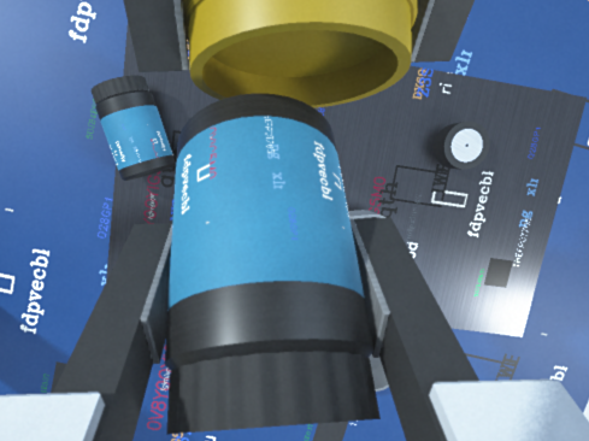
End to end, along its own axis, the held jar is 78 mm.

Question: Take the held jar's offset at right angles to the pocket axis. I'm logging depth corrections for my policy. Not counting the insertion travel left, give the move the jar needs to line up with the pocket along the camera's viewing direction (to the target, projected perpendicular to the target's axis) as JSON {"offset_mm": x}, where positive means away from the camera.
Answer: {"offset_mm": -17}
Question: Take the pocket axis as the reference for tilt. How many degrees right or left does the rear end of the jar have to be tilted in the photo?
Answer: 3° left.
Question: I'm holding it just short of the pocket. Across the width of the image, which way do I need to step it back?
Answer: To the right.
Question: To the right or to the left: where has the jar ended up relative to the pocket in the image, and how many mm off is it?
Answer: To the left, 13 mm
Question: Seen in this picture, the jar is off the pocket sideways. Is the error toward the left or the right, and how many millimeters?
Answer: Toward the left, 13 mm
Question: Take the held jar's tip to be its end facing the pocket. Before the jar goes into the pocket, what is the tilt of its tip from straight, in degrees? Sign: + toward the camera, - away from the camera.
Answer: -28°
